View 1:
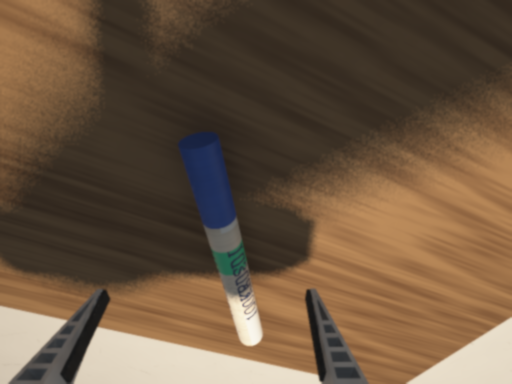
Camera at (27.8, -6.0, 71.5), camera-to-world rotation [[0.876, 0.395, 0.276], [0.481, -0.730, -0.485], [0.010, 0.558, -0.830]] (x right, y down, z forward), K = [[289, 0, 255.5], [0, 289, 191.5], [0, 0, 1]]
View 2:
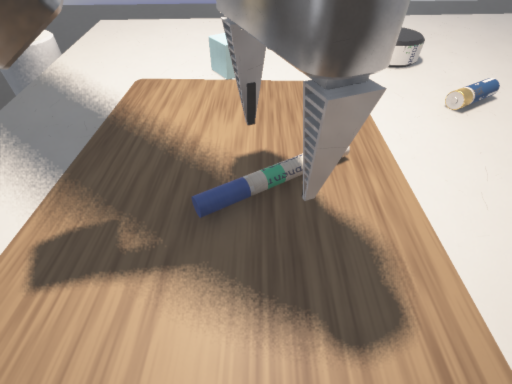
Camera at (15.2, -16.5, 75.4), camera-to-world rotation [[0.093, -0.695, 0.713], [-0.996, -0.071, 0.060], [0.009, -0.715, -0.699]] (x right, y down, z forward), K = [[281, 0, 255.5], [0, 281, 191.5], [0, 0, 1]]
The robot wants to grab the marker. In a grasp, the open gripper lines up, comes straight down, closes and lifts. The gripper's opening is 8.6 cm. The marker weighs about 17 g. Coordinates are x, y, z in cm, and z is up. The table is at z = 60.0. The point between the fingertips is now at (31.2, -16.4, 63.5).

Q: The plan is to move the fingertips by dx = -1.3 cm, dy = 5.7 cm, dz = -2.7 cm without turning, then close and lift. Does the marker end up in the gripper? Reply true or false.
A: true

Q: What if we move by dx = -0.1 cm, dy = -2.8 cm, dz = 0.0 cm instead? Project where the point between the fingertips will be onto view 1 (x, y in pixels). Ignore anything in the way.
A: (182, 326)

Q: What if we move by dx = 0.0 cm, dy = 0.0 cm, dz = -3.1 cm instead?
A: (215, 243)

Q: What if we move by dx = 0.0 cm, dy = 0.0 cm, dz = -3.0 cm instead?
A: (215, 244)

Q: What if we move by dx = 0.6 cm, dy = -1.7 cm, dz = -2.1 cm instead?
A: (210, 280)

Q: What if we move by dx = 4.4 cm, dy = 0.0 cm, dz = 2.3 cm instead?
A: (298, 372)

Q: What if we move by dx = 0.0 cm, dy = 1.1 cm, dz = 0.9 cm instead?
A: (216, 296)
